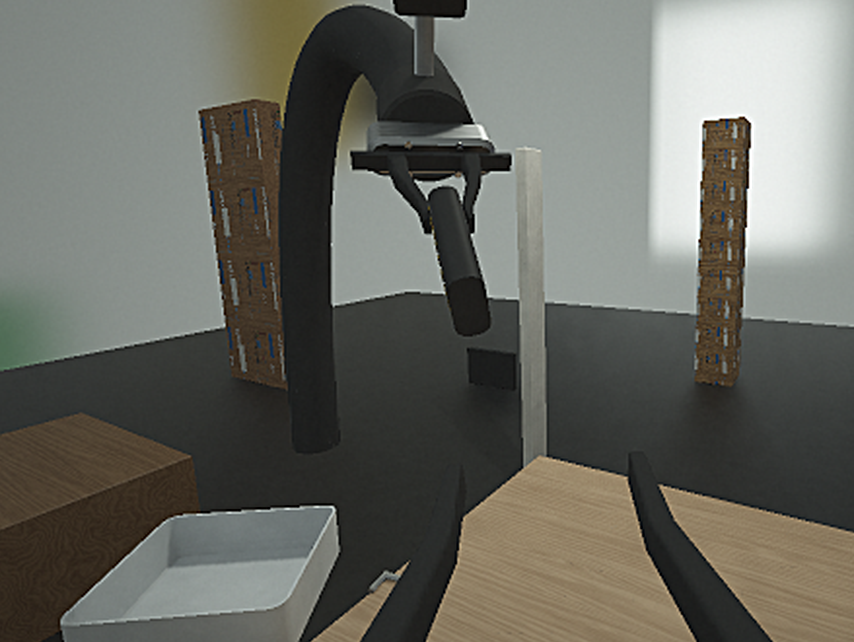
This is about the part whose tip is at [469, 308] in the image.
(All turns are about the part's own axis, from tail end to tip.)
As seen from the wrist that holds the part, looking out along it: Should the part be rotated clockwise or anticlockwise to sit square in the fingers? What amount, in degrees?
11.2 degrees anticlockwise

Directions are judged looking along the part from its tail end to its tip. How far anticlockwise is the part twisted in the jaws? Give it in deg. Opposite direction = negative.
-11.2

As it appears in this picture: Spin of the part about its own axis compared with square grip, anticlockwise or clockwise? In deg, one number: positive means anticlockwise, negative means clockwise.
11.2

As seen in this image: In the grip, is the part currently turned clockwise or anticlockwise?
anticlockwise
